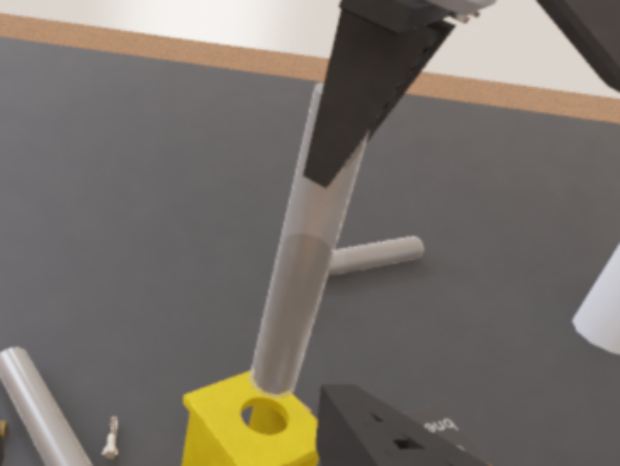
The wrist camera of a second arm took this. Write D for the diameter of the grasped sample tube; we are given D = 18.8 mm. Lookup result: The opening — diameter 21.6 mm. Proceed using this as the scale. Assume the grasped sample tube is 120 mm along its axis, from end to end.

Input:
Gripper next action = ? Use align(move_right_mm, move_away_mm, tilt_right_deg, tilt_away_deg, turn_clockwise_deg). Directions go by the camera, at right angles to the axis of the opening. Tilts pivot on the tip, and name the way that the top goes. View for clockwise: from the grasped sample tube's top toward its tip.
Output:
align(0.6, 0.6, 0, 0, 0)
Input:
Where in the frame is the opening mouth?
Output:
(264, 415)
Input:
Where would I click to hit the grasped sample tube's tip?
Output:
(271, 383)
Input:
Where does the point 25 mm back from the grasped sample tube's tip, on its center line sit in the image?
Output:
(283, 336)
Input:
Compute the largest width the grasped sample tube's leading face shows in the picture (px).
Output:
42
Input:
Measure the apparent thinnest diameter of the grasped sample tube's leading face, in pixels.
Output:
28
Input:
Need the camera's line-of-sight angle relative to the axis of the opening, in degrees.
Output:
44
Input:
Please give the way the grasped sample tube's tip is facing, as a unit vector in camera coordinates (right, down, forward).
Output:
[-0.10, 0.80, 0.59]
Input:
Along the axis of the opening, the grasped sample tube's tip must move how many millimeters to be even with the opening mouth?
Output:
20 mm
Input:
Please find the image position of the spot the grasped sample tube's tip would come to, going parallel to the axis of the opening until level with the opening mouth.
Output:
(263, 416)
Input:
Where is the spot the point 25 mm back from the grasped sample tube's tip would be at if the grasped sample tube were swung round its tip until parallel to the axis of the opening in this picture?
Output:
(283, 337)
